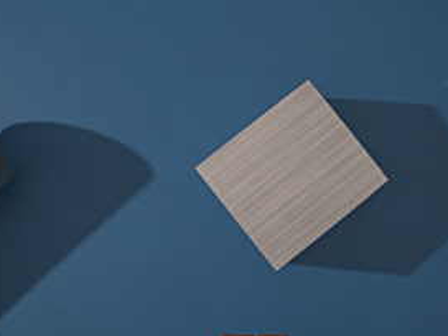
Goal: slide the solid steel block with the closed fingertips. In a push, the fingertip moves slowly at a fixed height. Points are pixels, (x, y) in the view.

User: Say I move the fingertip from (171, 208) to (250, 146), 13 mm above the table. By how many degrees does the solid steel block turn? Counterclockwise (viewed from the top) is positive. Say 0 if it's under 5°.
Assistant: -31
